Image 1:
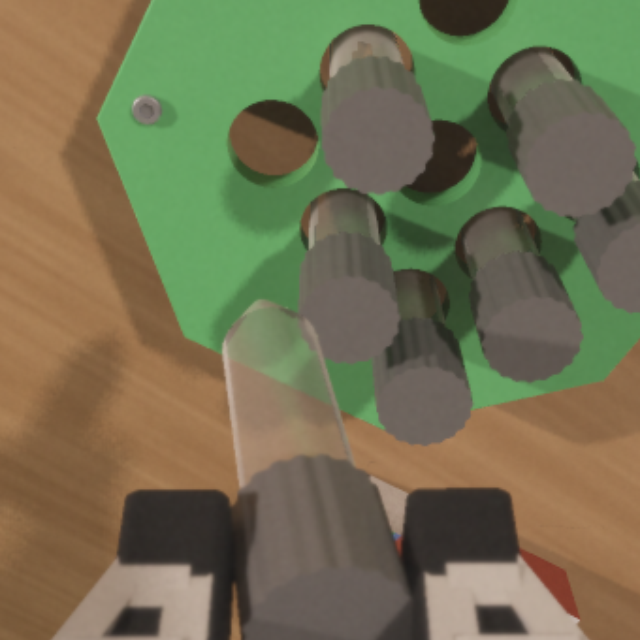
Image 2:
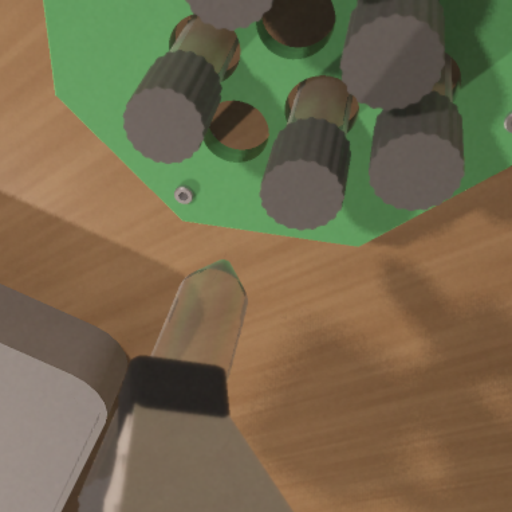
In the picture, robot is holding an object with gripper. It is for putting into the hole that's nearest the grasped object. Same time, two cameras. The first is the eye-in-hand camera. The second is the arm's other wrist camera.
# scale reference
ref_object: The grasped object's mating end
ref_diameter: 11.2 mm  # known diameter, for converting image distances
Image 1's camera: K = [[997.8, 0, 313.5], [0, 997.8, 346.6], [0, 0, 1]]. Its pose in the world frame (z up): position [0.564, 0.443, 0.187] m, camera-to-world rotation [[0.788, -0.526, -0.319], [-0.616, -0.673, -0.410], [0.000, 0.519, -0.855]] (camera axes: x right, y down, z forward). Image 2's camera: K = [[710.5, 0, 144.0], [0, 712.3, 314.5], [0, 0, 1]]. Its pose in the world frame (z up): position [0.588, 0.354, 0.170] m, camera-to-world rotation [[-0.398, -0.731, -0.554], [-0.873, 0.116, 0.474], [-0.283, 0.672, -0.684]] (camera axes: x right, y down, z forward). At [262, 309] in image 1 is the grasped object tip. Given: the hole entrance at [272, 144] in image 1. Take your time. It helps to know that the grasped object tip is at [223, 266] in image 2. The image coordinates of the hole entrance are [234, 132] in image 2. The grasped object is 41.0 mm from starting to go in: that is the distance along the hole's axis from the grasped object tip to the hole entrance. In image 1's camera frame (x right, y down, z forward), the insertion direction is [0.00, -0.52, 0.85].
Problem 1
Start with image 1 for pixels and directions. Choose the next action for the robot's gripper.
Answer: Swing the object's tail end 8.1° to the left, pivoting on its tip. Shift the object 7 mm nearer to the camera. Then slide it straight in.
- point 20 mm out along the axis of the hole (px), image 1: [267, 194]
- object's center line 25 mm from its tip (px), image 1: [286, 422]
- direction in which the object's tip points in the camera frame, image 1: [-0.14, -0.50, 0.85]
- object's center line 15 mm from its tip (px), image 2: [206, 316]
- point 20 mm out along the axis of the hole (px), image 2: [214, 184]
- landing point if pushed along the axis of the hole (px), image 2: [264, 143]
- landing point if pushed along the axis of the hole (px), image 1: [273, 184]

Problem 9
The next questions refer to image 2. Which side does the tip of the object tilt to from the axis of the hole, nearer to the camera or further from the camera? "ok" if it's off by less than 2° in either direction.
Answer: further

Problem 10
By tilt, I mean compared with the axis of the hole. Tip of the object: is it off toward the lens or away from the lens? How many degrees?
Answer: Away from the lens, 8.3°
